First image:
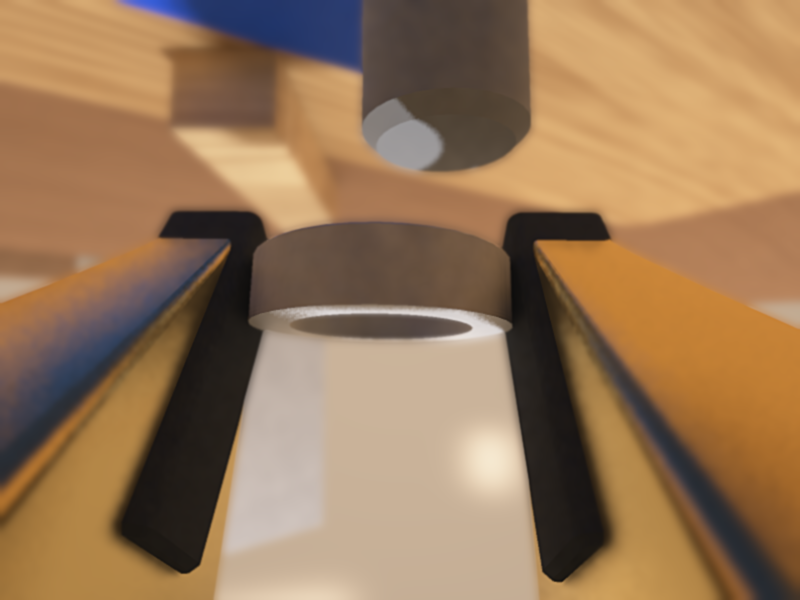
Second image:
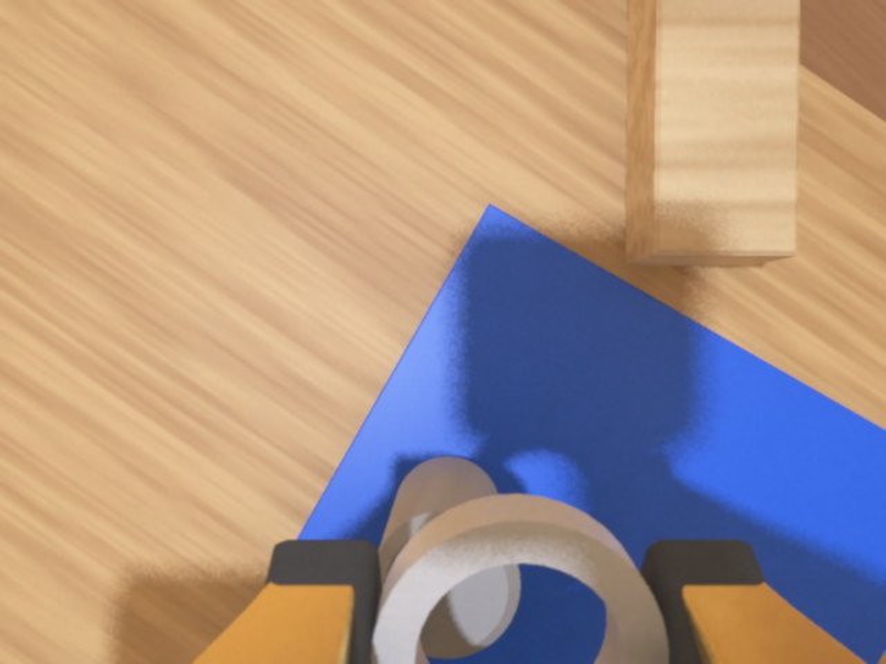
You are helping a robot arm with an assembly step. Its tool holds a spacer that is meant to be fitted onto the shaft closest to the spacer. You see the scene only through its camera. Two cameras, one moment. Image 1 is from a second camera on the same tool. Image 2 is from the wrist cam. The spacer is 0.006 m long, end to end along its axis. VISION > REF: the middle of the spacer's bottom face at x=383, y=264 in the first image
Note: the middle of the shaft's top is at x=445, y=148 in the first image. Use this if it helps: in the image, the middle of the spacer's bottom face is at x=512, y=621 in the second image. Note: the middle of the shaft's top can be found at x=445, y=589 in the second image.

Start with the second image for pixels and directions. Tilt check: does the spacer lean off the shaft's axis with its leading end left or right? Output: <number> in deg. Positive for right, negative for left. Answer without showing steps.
0

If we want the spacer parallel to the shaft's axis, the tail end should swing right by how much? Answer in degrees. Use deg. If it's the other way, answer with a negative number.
0

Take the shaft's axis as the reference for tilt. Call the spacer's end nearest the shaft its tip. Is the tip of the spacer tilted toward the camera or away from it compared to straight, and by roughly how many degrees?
Toward the camera, 6°

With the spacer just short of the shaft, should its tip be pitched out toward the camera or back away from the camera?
Back away from the camera

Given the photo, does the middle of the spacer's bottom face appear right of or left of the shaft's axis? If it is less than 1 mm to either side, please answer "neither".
Right

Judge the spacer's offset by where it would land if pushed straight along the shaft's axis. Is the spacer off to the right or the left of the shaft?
It's off to the right.

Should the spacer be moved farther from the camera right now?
Yes
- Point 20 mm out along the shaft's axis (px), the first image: x=447, y=370
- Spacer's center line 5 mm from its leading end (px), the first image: x=381, y=318
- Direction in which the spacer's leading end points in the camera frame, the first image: [0.01, -0.98, 0.20]
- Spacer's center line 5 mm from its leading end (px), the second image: x=518, y=656
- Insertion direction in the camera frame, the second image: [0.01, -0.01, 1.00]
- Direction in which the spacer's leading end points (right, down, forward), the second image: [0.00, -0.12, 0.99]
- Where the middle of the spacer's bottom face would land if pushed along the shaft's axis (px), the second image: x=502, y=576
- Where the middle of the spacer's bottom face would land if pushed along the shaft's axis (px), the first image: x=383, y=154
